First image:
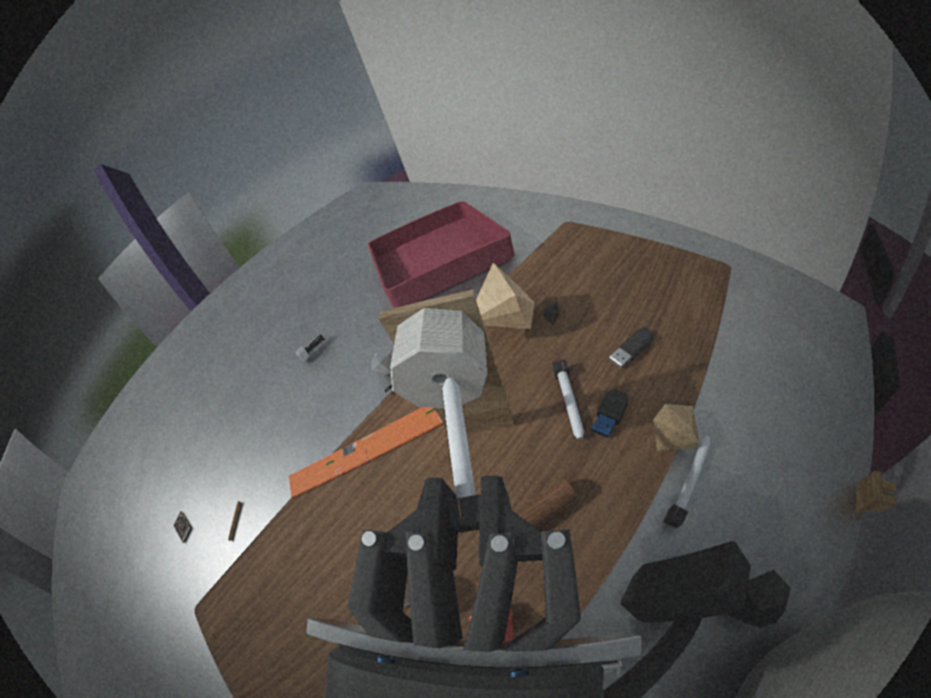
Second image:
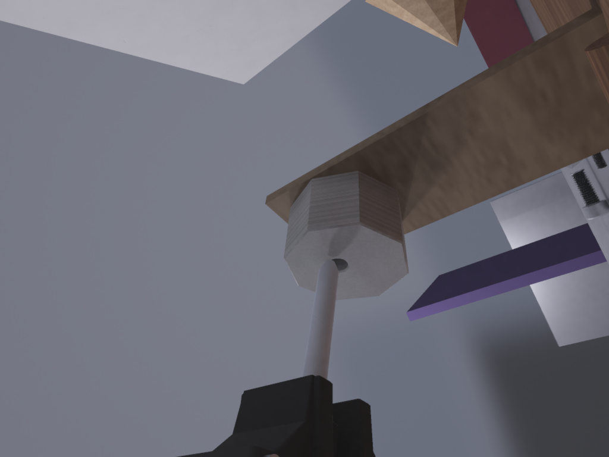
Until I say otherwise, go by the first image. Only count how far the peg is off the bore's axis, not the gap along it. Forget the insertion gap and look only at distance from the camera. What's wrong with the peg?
Too close to the camera.
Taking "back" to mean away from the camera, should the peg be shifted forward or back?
back
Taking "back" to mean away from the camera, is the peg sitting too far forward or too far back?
too far forward
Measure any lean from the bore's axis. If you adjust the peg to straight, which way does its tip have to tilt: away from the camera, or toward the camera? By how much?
Toward the camera, 2 degrees
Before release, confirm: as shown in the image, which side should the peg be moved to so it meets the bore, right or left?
Left
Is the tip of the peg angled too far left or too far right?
Too far left
